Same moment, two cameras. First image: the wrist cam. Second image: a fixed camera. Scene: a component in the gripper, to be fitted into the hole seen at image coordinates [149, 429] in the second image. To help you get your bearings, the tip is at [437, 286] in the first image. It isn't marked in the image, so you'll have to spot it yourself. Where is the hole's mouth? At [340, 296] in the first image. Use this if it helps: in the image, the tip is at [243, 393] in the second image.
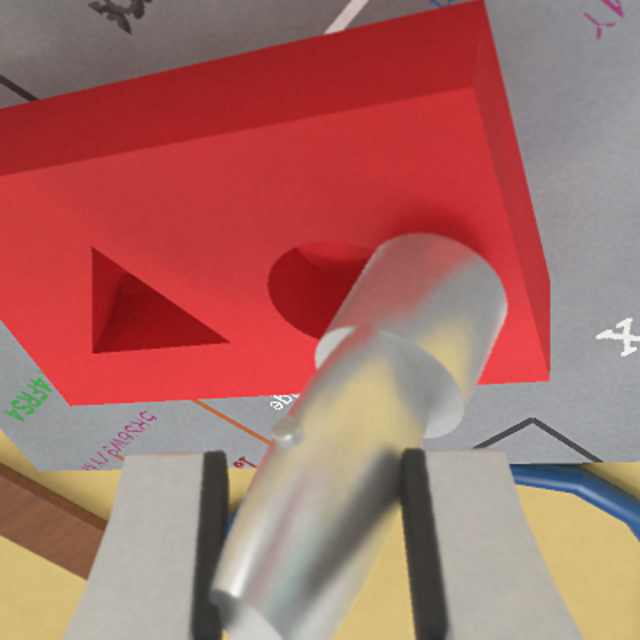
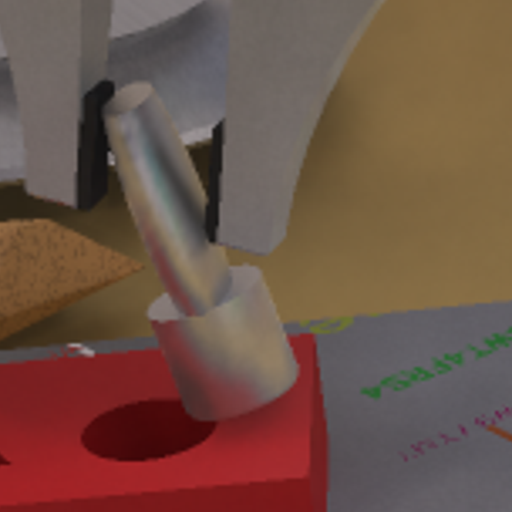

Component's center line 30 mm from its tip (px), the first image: [317, 519]
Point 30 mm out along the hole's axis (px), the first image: [284, 531]
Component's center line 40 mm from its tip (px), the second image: [130, 107]
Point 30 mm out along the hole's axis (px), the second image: [115, 211]
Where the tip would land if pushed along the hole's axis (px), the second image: [246, 411]
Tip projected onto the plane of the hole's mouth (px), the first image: [440, 270]
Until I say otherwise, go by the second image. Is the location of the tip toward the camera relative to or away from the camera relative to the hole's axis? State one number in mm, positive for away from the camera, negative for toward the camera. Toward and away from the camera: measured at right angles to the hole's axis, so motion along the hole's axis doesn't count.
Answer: +1.1
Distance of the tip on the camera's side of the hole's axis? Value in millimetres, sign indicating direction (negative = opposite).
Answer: -1.1
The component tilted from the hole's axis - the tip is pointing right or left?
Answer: Right
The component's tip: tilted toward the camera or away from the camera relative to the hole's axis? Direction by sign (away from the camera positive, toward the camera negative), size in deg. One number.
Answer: -6.1
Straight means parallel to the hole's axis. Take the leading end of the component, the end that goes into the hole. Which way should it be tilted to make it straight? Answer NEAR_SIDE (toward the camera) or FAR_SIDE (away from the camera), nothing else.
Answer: FAR_SIDE
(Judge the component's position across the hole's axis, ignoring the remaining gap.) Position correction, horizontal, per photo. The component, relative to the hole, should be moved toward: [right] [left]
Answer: Left
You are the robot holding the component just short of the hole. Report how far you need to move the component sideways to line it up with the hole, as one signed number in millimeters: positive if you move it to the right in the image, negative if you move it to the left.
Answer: -12.5 mm
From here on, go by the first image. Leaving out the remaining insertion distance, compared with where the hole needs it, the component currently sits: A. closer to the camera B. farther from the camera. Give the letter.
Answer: A
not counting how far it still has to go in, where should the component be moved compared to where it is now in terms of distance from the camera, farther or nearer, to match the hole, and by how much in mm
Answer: farther, 7.2 mm
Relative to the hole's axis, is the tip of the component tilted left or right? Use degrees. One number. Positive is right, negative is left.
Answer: +14.1
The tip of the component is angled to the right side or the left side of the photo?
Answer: It is angled to the right side.
